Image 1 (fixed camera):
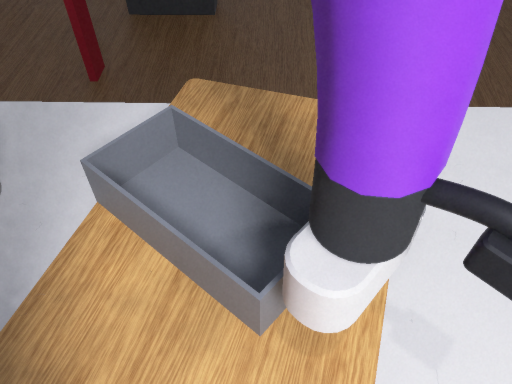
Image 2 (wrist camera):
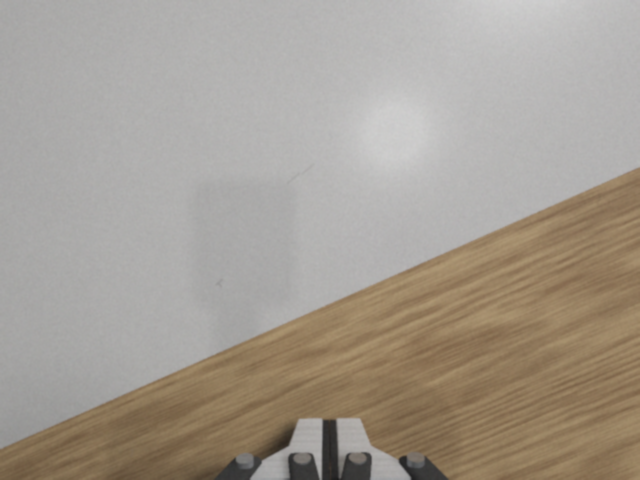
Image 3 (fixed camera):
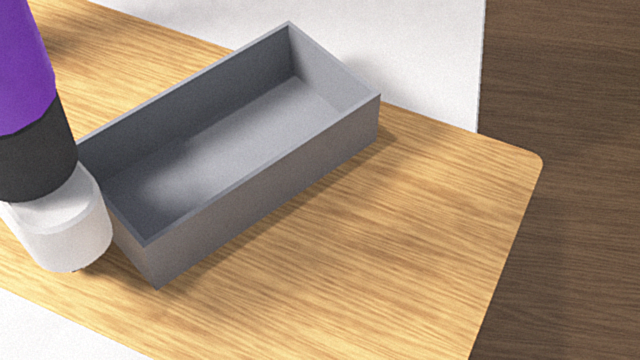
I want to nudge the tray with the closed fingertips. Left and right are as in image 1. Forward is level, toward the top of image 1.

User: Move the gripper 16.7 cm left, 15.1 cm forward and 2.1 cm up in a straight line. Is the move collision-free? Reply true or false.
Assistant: false
